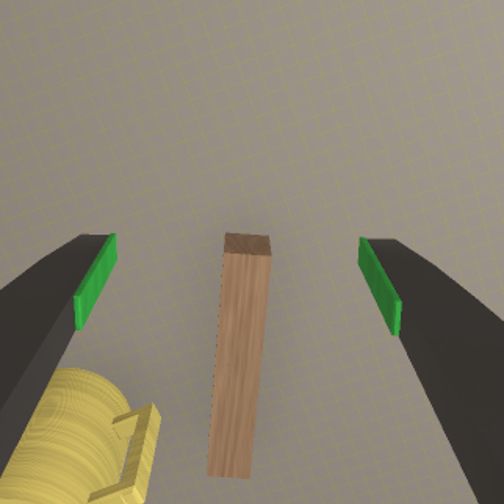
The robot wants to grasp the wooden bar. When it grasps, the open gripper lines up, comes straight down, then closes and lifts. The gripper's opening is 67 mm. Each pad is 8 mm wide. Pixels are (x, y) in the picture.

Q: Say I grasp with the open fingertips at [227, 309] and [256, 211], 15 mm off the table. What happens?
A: A finger hits the wooden bar on the way in.
